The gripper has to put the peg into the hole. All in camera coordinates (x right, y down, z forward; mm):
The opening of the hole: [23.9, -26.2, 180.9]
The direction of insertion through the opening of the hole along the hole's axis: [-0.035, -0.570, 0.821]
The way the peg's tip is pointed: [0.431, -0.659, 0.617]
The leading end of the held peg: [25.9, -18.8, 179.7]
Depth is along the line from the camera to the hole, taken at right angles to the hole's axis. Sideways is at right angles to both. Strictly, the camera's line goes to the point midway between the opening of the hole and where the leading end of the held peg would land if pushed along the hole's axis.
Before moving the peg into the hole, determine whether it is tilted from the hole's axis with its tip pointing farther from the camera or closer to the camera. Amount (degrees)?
closer, 1°

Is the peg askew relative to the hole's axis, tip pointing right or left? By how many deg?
right, 30°

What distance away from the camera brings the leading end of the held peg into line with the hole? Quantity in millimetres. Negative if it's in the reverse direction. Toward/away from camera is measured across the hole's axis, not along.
-5.7
